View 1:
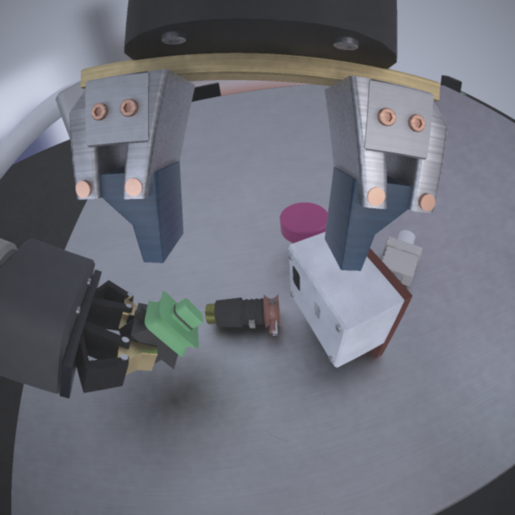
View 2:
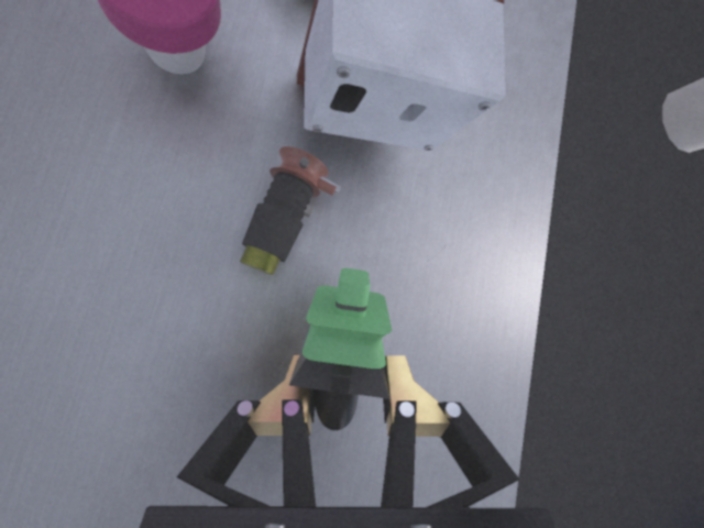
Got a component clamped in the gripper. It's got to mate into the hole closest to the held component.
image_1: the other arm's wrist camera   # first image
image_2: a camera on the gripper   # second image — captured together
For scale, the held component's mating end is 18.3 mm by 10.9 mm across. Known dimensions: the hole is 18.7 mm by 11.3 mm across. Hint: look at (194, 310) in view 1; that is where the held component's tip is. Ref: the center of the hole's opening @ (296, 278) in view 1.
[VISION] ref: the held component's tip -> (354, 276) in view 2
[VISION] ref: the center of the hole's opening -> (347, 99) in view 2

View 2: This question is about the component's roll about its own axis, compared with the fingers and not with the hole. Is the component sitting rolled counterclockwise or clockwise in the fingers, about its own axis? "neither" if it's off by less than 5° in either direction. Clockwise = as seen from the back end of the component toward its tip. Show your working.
Across its tip, its midline runs from (340, 273) to (369, 278)
Square in the fingers, that would run from (340, 274) to (369, 277)
So it's rolled about 1° counterclockwise
Final answer: neither

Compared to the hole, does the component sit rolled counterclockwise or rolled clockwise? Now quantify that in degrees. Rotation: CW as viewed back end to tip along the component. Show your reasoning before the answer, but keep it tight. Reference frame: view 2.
Across its tip, its midline runs from (340, 273) to (369, 278)
Matched to the hole, that would run from (341, 275) to (368, 276)
So it's rolled about 19° counterclockwise
Final answer: counterclockwise, 19°

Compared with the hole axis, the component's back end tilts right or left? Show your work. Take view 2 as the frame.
Tip at (354, 276)
50 mm back along its center line: (337, 393)
If it were straight, that would be at (353, 420)
The difference has a component of 17.3 px left
At about 2.68 px/mm, that's 17.3 / 2.68 = 6.5 mm
Its back end leans asin(6.5 / 50) = 7° that way, so its tip points right
Final answer: left

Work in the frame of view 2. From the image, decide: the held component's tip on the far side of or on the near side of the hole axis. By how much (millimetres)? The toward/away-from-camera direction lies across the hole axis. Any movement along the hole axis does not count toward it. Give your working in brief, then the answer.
View 2: tip at (354, 276), hole at (347, 99)
View 1: tip at (194, 310), hole at (296, 278)
Let g be the gap along the axis, d the offset away from view 2's camera, and s the offset to the right in view 2
s ≈ 3.4 mm
In view 2 it looks 55.8 mm out along the axis: 0.85 g + 0.53 d - 0.01 s = 55.8
In view 1 it looks -4.1 mm across the axis (down is positive): 0.82 d + 0.57 s = -4.1
Solving: g = 70.3 mm, d = -7.4 mm
Final answer: near side, 7.4 mm

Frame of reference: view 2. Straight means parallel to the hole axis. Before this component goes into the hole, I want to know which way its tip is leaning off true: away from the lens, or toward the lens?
Toward the lens

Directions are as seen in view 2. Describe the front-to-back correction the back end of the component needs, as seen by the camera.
Leaning toward the camera
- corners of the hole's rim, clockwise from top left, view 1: (292, 263), (300, 275), (300, 292), (293, 281)
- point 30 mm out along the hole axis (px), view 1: (255, 294)
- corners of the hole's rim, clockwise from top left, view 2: (340, 81), (369, 88), (353, 114), (327, 109)
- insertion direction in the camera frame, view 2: [0.01, -1.00, 0.07]
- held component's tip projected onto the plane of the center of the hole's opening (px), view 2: (356, 87)
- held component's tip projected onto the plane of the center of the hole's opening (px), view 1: (296, 271)
